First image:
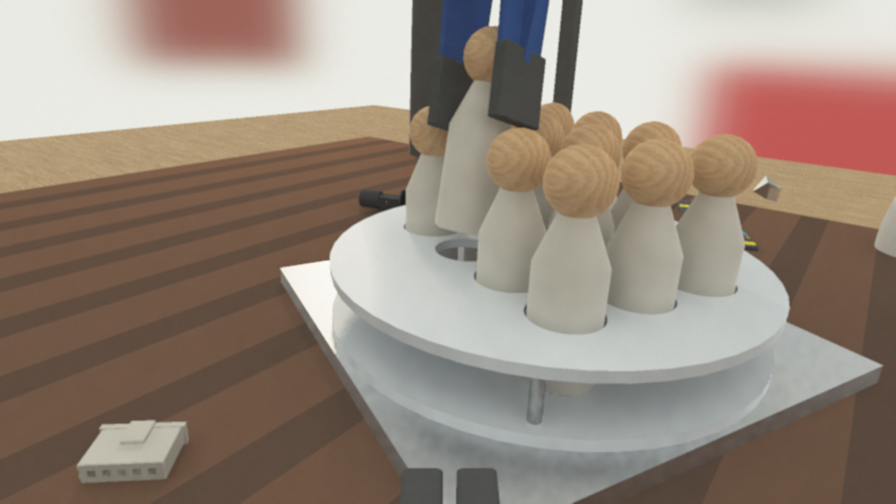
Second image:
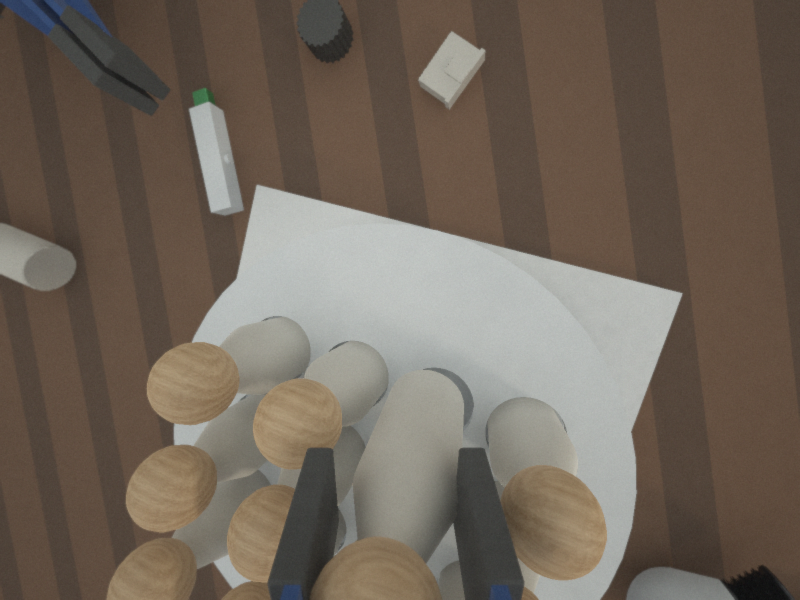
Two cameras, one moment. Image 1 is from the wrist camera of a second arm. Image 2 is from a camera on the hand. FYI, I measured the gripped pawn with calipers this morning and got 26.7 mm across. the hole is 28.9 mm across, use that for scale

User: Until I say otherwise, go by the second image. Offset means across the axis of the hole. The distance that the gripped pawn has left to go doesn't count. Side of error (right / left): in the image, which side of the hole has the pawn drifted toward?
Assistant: Left
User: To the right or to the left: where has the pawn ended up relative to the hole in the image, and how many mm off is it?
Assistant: To the left, 3.5 mm
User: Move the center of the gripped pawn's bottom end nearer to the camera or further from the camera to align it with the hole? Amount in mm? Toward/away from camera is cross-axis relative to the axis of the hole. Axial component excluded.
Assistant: Further, 3.3 mm
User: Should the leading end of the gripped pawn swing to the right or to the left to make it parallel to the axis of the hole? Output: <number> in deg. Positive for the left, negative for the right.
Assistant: -3.8
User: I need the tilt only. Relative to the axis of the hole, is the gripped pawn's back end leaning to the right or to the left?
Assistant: Right
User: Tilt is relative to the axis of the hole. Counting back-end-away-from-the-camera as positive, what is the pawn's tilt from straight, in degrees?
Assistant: 9.4 degrees
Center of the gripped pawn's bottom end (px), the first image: (465,227)
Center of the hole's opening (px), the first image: (466,249)
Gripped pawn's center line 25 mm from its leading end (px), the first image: (474,170)
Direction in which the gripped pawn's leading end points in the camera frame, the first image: [-0.15, 0.97, 0.21]
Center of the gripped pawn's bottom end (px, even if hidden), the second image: (426,403)
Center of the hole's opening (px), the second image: (435,404)
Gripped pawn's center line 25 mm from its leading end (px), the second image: (415,447)
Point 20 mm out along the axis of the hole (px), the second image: (429,425)
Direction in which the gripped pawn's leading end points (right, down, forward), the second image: [0.20, -0.24, 0.95]
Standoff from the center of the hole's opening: 11.7 mm
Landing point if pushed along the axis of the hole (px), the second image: (430,393)
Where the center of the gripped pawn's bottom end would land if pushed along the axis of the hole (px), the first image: (463,253)
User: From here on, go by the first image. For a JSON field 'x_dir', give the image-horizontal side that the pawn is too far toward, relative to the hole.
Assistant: left
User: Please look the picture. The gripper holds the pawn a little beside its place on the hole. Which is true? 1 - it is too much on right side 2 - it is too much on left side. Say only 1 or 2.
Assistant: 2
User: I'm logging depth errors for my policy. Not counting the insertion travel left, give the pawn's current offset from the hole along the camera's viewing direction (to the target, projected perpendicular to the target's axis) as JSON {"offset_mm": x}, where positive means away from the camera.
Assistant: {"offset_mm": -4.6}
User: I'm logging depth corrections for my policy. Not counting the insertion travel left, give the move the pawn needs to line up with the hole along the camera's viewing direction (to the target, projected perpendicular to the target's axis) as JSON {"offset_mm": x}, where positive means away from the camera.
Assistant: {"offset_mm": 4.6}
